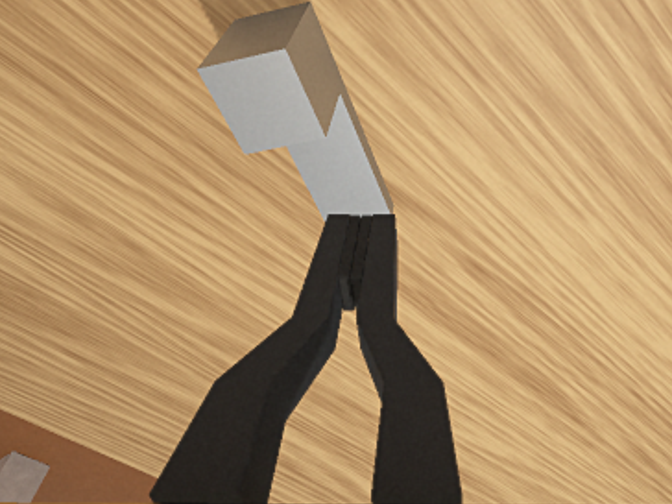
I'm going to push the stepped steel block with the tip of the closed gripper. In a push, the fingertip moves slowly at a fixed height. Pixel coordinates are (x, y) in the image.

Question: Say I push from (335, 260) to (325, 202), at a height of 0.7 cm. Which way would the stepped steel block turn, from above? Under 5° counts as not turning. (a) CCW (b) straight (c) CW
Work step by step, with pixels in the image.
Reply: In the image, it goes mostly up.
The center of mass is at (298, 105). Projected to the push's height, it's at (303, 93).
The push's line passes through the center of mass.
Pushing up, through the center of mass, slides it with almost no turn.
Answer: b
